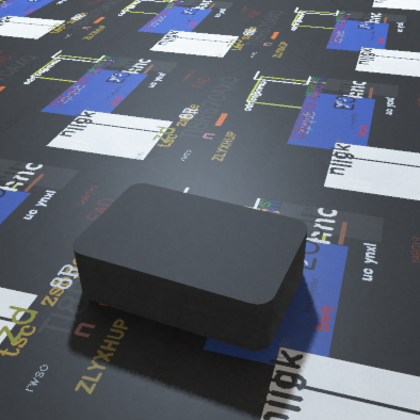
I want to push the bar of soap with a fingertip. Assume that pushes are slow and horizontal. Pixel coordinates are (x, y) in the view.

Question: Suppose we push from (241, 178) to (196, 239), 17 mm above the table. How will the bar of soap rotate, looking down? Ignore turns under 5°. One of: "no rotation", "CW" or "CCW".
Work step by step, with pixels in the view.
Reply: In the view, it goes mostly down.
The center of mass is at (193, 258). Projected to the push's height, it's at (192, 247).
The push's line passes through the center of mass.
Pushing down, through the center of mass, slides it with almost no turn.
Answer: no rotation
